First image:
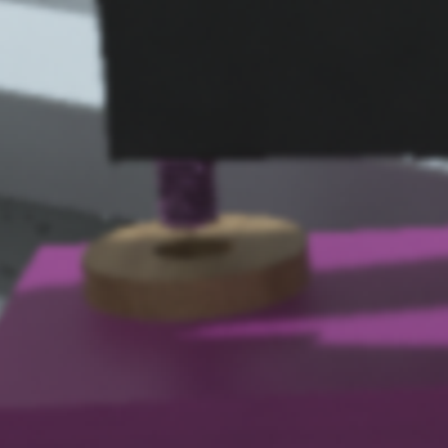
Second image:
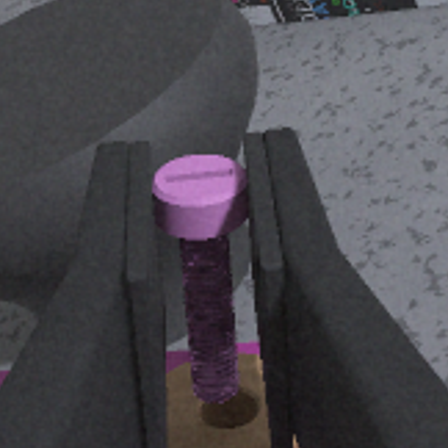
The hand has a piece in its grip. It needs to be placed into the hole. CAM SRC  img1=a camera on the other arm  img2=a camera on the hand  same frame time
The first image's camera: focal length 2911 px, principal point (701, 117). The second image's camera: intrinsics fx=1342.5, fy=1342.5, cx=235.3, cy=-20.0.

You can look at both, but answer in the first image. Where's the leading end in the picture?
(189, 222)
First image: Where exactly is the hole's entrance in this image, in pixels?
(195, 246)
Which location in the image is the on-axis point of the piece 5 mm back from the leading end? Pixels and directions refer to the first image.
(185, 171)
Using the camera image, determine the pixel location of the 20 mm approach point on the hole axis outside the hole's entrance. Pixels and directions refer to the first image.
(178, 43)
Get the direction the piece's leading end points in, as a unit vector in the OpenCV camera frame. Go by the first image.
[0.03, 0.97, 0.24]
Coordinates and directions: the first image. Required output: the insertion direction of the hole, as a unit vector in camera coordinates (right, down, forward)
[0.04, 0.97, 0.24]
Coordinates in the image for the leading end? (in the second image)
(216, 388)
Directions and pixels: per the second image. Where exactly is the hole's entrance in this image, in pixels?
(228, 406)
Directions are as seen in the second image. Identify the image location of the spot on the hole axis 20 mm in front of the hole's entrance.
(218, 269)
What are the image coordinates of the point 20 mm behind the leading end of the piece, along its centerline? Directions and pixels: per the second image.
(204, 250)
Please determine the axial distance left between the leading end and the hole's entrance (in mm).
2.8
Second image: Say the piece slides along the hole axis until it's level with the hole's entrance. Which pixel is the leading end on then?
(217, 407)
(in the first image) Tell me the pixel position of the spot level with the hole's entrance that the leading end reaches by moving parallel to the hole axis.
(192, 250)
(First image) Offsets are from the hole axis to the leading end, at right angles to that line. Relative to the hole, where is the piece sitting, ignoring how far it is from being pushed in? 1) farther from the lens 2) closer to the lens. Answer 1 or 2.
2
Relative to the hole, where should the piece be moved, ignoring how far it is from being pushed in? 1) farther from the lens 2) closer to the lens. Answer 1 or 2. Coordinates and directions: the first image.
1
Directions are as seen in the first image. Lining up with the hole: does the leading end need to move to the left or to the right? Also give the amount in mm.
0.4 mm right
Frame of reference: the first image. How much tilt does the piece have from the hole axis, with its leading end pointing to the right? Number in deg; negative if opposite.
-0.5
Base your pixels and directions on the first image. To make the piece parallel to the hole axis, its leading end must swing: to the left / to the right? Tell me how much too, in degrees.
0.5° right
